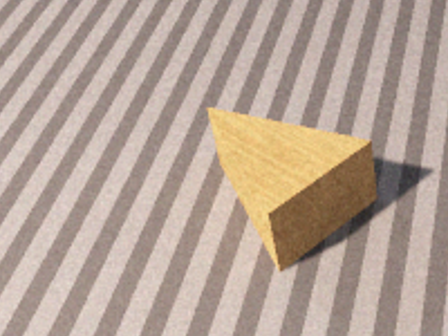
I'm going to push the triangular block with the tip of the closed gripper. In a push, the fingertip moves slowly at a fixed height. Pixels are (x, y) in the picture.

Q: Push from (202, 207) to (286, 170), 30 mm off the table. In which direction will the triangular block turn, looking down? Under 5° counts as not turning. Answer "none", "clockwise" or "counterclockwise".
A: counterclockwise
